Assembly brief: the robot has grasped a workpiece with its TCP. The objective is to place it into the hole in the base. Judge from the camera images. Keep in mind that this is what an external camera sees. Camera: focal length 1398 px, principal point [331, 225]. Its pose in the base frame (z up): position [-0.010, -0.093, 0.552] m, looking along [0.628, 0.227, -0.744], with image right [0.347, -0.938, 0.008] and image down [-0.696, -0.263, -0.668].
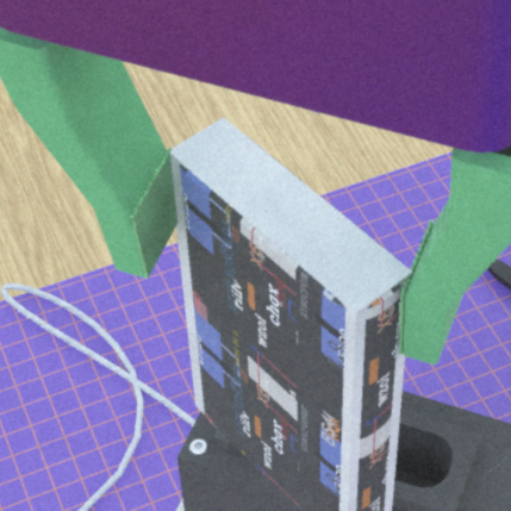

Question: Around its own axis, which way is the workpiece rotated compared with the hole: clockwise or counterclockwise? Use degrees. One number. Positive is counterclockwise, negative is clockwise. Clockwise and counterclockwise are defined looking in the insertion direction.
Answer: -27
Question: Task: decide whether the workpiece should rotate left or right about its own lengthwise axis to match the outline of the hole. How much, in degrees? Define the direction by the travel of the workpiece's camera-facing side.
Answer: right, 27°
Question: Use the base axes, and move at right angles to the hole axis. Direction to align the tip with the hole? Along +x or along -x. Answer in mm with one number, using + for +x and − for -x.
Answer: 33
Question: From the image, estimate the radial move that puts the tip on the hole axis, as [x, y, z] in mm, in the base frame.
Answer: [32.7, -6.5, 0.0]
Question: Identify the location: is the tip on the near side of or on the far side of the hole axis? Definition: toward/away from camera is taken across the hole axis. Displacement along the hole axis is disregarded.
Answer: near side
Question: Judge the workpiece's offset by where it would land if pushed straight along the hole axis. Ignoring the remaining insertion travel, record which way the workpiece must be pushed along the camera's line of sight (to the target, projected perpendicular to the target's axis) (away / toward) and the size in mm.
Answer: Away, 28 mm
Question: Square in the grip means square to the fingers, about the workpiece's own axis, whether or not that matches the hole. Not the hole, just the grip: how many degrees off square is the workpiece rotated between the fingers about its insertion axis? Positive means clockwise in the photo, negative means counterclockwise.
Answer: 27°
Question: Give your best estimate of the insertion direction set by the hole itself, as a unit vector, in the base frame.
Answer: [0.00, 0.00, -1.00]
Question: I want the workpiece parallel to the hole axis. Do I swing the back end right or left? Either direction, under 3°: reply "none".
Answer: none
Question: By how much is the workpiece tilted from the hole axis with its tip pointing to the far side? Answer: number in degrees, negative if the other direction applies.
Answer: 1
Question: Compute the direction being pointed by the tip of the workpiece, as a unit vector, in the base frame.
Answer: [0.01, 0.01, -1.00]
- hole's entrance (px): [347, 435]
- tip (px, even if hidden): [291, 460]
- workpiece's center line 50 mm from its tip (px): [289, 363]
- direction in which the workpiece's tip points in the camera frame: [-0.01, 0.66, 0.75]
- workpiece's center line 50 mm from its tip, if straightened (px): [289, 361]
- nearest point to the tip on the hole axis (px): [349, 383]
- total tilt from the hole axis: 1°
